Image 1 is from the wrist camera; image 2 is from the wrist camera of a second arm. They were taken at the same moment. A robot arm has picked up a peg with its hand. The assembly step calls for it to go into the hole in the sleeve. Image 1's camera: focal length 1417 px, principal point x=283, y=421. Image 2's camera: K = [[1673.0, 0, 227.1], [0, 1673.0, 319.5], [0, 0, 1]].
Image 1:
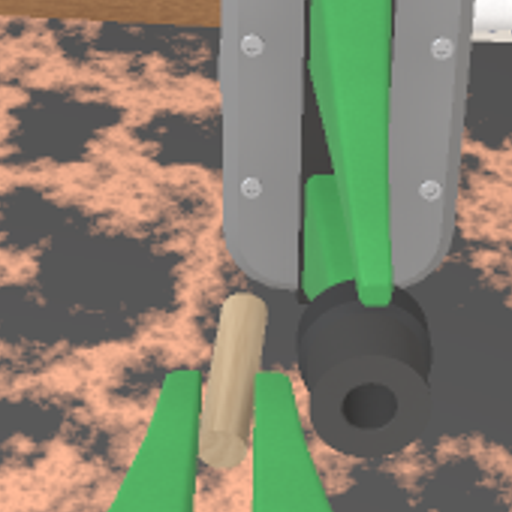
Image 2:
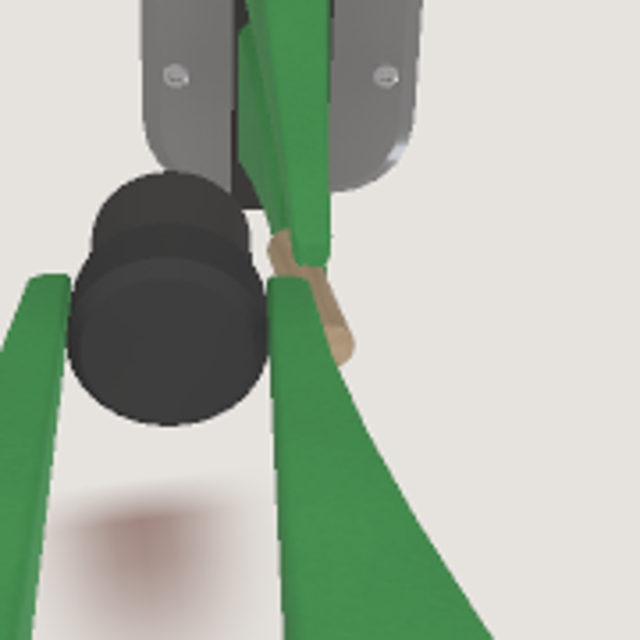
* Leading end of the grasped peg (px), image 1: x=244, y=311
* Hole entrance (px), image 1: x=370, y=408
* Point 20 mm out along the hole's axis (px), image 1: x=377, y=483
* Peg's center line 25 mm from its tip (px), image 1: x=225, y=425
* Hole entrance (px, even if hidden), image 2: x=171, y=241
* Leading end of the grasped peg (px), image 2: x=330, y=347
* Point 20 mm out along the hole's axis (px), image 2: x=174, y=164
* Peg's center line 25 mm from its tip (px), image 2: x=295, y=263
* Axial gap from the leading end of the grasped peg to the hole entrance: 6.5 mm
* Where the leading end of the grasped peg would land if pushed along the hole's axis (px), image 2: x=333, y=375
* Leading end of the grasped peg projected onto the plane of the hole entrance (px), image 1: x=245, y=290
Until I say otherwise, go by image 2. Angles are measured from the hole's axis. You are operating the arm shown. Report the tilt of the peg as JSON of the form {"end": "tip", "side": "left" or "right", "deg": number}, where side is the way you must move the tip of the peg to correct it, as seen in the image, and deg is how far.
{"end": "tip", "side": "left", "deg": 8}
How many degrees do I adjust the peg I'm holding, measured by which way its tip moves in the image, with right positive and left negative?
-8°
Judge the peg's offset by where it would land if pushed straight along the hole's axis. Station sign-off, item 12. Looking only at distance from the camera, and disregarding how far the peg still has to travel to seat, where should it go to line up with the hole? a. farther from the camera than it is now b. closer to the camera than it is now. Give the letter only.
b
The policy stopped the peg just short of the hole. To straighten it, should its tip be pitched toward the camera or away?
Its tip should be pitched away from the camera.
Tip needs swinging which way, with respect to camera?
Away from the camera.
